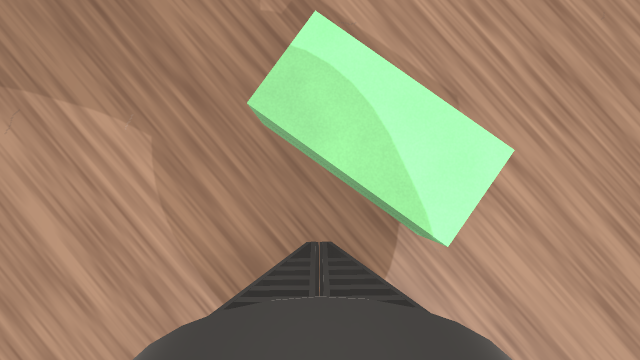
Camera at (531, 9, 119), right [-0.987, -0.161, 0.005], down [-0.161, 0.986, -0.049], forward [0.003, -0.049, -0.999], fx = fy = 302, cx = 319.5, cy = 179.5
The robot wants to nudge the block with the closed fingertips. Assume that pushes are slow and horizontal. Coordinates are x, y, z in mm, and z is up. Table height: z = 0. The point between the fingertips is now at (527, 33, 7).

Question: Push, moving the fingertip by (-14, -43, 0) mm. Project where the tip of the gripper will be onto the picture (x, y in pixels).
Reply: (374, 151)

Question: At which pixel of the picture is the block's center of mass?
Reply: (372, 135)

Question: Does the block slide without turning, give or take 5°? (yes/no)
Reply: no

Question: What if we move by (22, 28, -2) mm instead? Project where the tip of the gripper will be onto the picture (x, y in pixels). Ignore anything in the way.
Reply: (247, 327)
